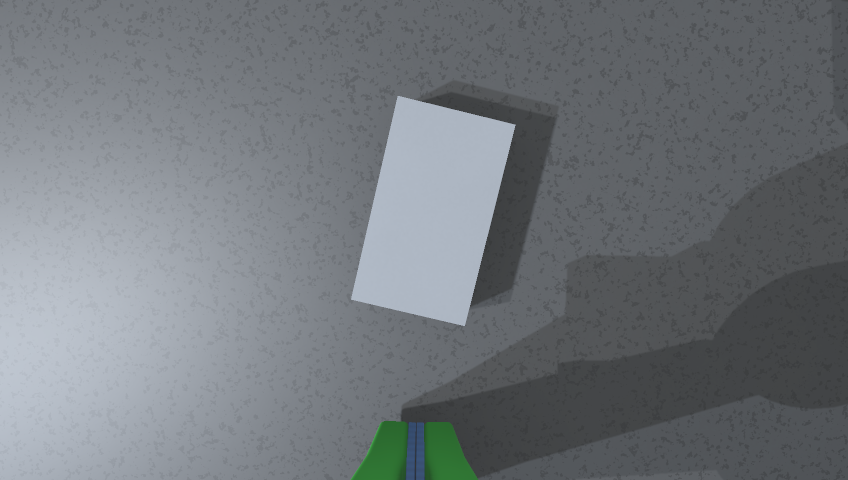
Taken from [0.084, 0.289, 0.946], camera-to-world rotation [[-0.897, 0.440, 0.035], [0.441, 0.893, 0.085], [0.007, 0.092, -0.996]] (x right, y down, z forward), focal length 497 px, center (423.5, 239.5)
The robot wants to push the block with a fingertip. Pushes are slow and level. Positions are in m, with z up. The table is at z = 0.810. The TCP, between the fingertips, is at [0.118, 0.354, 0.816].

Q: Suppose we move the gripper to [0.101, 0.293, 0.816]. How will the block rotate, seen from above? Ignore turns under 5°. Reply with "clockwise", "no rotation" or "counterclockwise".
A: clockwise

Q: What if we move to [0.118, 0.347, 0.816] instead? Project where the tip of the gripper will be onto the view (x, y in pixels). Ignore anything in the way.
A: [402, 440]

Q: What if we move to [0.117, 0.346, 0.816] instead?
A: [405, 434]
